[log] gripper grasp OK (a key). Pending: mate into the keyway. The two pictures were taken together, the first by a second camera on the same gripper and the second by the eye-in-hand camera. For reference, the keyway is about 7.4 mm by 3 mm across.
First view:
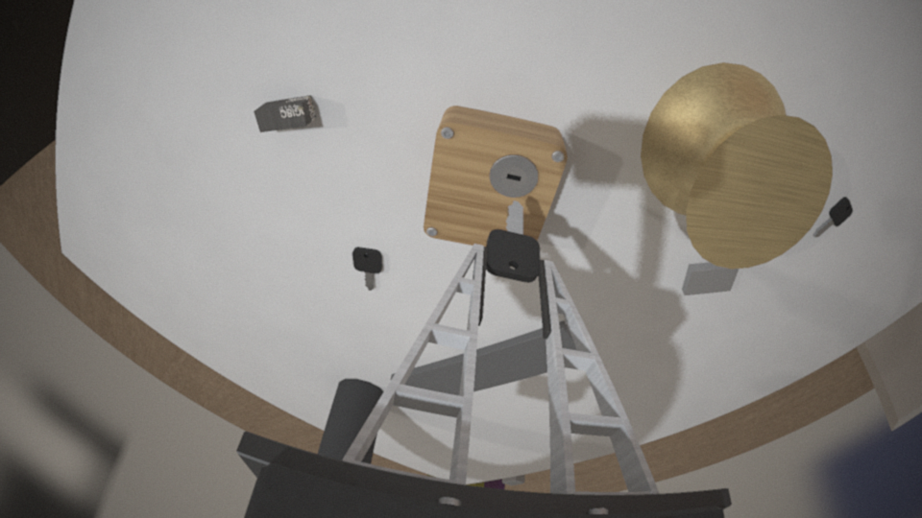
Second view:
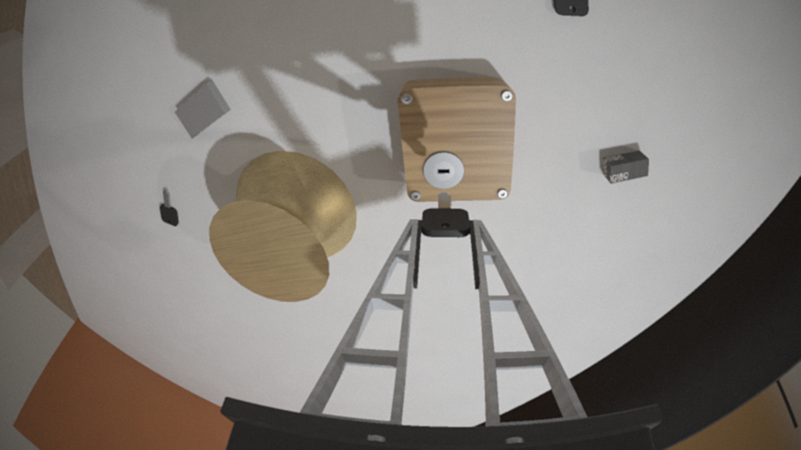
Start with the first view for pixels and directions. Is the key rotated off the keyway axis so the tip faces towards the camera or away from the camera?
Towards

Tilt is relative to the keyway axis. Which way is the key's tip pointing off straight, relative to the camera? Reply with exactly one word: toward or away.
toward

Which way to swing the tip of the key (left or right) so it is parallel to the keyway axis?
Left

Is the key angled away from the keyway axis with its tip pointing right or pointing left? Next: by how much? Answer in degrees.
2 degrees right
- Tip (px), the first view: (515,203)
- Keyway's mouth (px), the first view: (513,177)
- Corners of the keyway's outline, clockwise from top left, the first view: (507,173), (521,176), (520,181), (506,178)
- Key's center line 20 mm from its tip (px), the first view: (513,234)
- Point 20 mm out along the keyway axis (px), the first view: (514,198)
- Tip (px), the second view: (444,194)
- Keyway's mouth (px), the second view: (443,171)
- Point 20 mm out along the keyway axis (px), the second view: (444,187)
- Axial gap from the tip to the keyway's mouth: 25.4 mm
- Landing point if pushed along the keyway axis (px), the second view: (443,173)
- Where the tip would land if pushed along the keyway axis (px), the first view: (514,175)

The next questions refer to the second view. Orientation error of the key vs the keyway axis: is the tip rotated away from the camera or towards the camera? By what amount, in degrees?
7 degrees away
